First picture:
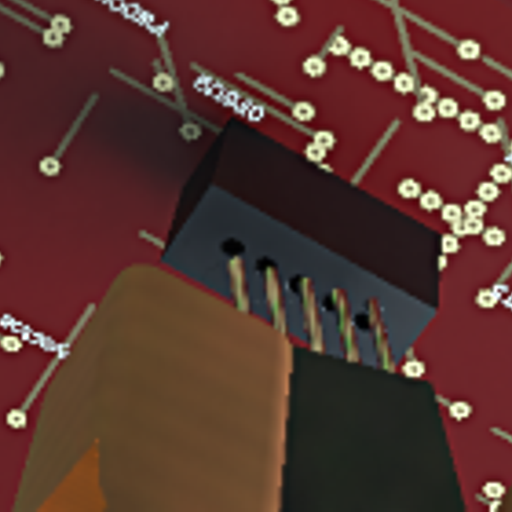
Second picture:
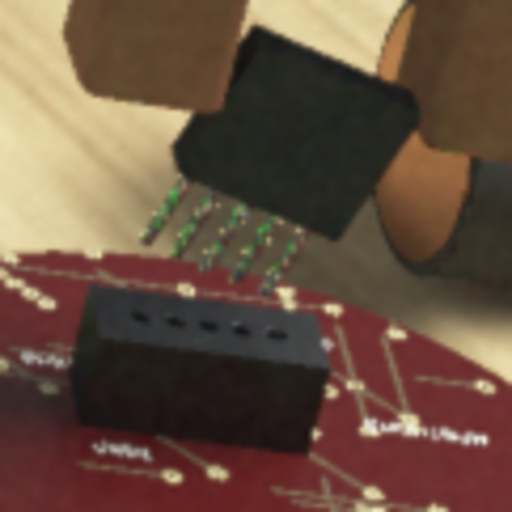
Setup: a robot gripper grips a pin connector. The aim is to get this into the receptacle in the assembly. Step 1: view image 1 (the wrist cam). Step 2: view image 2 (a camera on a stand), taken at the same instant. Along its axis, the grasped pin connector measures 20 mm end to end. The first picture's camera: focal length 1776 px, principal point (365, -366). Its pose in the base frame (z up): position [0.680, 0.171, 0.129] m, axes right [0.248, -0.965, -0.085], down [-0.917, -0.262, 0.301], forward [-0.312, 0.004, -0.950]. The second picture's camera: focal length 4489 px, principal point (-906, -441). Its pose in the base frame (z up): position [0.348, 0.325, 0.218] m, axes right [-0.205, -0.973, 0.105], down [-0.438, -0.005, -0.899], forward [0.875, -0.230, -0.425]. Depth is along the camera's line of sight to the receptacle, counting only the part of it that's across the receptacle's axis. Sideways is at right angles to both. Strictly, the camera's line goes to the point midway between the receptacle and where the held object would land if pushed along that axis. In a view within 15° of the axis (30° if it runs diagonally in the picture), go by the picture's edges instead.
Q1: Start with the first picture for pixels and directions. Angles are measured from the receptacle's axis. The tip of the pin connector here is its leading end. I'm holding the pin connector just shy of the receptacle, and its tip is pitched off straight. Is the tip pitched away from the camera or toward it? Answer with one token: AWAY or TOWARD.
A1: TOWARD

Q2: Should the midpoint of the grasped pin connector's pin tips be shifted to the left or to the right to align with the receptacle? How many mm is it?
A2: left, 0.4 mm

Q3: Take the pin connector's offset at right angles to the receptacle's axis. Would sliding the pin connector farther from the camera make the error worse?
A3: No

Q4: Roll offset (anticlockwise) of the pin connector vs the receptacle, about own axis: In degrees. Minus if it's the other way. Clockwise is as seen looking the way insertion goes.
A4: 1

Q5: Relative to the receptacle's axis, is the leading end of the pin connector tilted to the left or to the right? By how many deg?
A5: left, 17 deg

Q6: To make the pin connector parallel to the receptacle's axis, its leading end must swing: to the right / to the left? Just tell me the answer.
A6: right
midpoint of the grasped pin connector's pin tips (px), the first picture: (304, 283)
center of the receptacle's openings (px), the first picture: (298, 285)
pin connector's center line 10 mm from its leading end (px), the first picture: (330, 412)
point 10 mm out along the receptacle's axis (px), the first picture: (278, 391)
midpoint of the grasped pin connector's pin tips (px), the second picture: (204, 268)
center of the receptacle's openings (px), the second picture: (209, 325)
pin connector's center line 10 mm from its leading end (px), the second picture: (271, 167)
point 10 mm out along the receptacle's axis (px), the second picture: (237, 214)
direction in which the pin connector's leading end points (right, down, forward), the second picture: [-0.40, 0.82, 0.41]
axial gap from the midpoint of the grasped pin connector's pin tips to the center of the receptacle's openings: 3.3 mm
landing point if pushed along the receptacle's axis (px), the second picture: (195, 303)
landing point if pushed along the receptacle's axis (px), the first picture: (310, 252)
